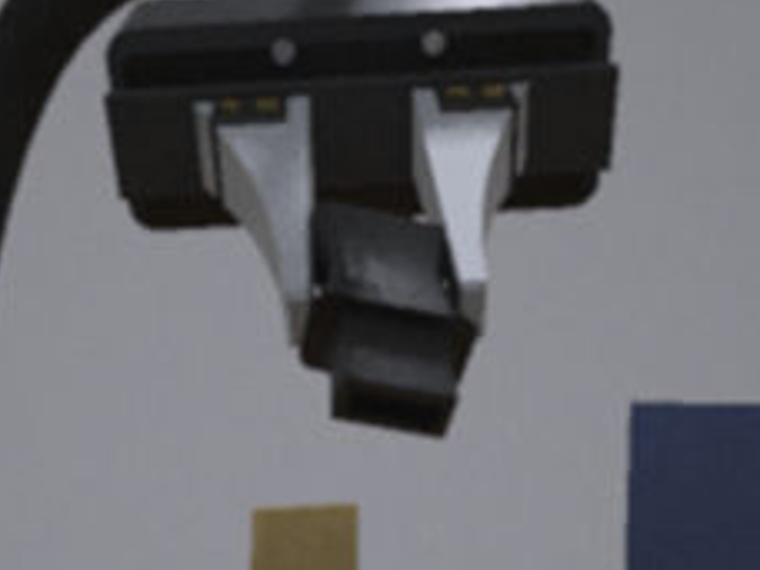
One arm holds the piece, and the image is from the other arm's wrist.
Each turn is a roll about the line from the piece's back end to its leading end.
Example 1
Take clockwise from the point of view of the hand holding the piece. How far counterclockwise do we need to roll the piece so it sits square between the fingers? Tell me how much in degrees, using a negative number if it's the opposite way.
-16
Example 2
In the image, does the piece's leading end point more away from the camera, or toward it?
toward
